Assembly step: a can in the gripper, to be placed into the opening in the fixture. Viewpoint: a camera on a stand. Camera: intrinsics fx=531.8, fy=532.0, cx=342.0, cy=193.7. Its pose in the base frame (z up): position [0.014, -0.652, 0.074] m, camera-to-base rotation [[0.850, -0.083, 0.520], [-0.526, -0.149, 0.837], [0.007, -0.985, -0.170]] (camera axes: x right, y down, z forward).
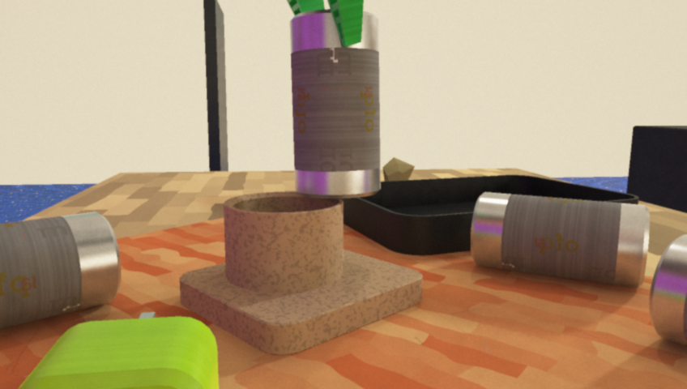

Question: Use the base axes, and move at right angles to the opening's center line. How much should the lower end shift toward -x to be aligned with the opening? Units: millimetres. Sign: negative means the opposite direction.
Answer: 30.4
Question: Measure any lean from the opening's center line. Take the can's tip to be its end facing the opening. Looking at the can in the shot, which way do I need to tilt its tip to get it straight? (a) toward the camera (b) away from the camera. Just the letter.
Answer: b
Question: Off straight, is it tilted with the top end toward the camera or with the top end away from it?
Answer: Top away
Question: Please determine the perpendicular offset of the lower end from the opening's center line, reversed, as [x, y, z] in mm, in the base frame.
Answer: [-30.4, -1.5, 0.0]
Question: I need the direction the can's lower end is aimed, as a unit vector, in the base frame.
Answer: [0.00, -0.05, -1.00]
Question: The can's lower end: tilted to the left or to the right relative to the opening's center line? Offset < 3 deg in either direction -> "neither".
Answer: neither
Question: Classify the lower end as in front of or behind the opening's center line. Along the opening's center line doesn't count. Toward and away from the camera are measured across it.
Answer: Behind
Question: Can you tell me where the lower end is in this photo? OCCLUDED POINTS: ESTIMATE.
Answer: (338, 193)
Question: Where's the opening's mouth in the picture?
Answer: (284, 201)
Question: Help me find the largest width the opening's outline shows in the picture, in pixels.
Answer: 102
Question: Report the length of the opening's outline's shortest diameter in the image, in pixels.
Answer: 19
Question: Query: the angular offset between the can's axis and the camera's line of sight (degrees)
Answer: 83
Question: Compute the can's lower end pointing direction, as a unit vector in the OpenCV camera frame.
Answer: [0.02, 0.99, 0.13]
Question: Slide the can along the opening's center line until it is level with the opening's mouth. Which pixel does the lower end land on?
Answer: (338, 195)
